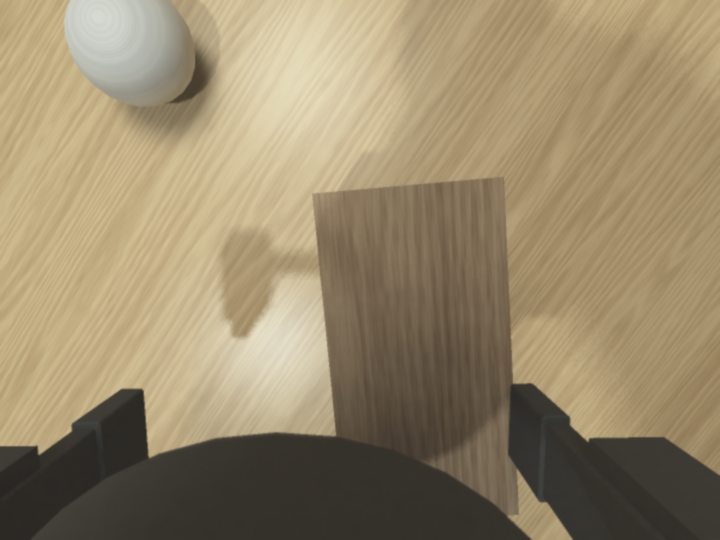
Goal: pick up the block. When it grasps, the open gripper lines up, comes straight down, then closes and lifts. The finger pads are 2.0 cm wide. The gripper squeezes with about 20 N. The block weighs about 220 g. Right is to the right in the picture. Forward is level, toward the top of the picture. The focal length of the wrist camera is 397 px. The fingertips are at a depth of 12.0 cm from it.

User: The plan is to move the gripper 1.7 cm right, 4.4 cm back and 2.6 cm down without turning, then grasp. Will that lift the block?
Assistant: No.

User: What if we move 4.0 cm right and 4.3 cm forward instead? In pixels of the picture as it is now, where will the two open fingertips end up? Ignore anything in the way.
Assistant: [276, 284] and [650, 280]

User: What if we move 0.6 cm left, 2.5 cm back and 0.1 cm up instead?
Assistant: [132, 504] and [487, 498]
